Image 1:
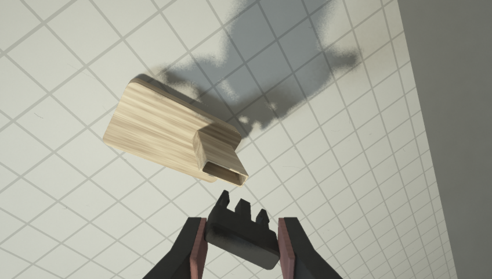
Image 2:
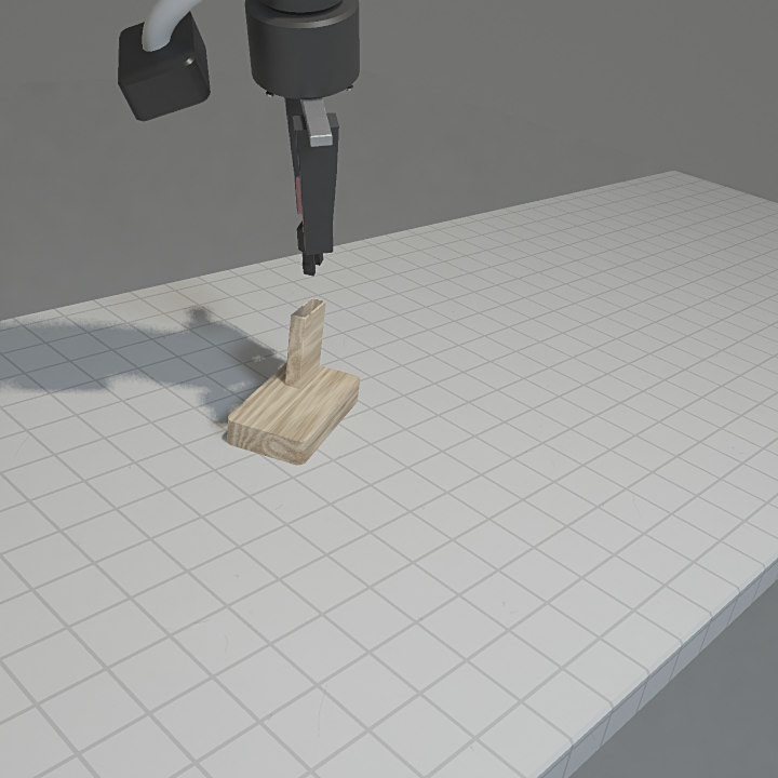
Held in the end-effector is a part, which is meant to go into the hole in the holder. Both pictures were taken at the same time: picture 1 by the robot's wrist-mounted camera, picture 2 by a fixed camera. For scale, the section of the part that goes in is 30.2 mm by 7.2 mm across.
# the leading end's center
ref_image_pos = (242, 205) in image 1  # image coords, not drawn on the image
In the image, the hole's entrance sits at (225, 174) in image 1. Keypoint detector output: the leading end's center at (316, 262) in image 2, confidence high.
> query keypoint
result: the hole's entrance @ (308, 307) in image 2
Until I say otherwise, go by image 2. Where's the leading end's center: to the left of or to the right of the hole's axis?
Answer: Right
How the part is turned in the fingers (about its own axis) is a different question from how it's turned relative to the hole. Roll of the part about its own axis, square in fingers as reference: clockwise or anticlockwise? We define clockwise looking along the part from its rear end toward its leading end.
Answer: Clockwise
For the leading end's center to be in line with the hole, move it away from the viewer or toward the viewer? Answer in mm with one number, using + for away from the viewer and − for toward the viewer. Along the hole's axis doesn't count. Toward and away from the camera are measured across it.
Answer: -3.9
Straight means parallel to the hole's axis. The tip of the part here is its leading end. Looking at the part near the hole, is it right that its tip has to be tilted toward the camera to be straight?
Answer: Yes
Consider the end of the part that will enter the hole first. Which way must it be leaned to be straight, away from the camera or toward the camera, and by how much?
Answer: Toward the camera, 18°
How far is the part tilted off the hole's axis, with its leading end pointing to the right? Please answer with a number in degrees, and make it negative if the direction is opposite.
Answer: 7
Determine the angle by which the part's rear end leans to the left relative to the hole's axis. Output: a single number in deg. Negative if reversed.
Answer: 7
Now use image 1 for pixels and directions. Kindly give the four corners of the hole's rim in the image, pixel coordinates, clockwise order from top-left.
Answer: (207, 160), (247, 177), (241, 186), (201, 171)
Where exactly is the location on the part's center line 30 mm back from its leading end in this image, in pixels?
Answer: (242, 238)
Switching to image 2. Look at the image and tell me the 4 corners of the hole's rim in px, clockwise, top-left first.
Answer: (293, 314), (312, 298), (323, 301), (304, 317)
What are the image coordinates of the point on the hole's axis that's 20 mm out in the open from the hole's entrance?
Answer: (311, 279)
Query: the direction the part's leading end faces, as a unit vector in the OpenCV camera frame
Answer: [-0.02, 0.69, 0.72]
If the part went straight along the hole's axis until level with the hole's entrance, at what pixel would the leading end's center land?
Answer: (312, 305)
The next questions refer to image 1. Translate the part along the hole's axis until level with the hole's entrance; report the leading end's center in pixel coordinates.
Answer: (230, 177)
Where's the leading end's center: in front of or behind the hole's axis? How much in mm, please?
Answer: Behind, 3.8 mm
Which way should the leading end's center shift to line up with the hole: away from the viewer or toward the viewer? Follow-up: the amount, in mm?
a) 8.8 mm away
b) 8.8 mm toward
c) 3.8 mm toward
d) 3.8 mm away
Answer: c
